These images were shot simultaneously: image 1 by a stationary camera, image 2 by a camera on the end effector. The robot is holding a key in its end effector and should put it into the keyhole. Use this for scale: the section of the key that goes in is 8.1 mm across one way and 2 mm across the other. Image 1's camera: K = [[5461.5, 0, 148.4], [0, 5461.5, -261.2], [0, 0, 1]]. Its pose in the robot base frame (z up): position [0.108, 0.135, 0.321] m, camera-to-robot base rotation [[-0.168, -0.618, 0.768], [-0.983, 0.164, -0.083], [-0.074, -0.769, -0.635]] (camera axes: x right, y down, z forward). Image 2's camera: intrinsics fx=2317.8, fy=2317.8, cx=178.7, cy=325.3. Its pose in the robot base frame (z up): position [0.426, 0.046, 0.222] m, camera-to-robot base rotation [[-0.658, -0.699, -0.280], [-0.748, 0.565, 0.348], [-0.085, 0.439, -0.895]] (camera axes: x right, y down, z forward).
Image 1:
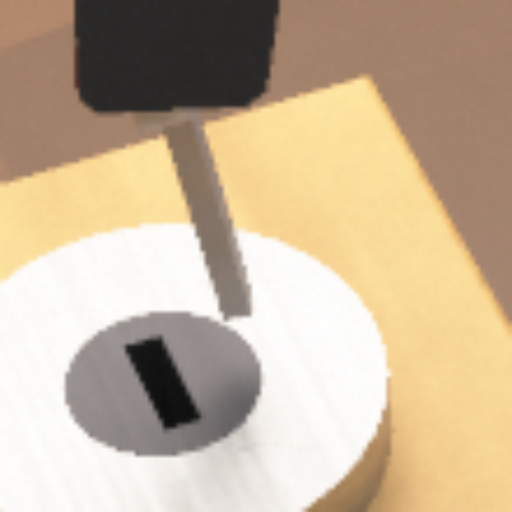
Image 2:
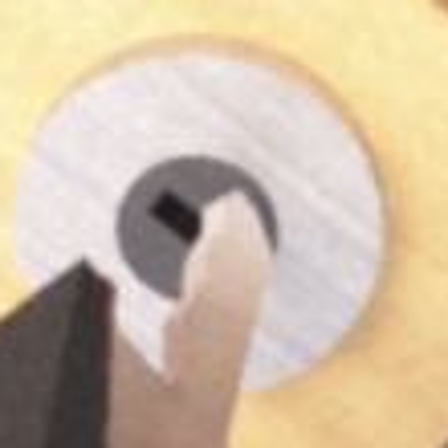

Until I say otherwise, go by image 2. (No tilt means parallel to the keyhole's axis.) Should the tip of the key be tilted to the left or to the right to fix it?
The tip should be tilted to the left.
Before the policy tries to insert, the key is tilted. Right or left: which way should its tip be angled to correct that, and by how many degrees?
Left, 3 degrees
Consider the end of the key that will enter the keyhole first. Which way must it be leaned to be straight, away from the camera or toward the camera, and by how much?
Away from the camera, 8°
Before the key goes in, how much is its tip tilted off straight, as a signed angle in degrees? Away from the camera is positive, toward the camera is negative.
-8°
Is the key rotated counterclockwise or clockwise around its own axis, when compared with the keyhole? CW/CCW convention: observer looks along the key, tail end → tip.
Clockwise
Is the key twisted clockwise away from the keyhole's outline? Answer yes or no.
Yes
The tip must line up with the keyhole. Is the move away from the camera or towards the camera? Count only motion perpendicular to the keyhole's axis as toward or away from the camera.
Away
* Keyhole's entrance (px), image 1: (163, 383)
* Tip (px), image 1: (238, 302)
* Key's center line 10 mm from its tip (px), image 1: (210, 210)
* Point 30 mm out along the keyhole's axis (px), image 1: (130, 72)
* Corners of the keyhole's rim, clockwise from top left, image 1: (123, 347), (161, 335), (202, 419), (164, 431)
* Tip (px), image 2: (237, 206)
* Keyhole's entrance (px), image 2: (196, 231)
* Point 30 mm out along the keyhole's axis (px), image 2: (164, 394)
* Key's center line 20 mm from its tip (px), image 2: (201, 342)
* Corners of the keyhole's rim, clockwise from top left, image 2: (166, 188), (246, 251), (225, 273), (146, 211)
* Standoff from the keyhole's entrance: 5.5 mm
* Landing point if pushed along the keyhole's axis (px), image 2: (241, 180)
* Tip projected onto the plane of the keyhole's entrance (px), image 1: (243, 357)
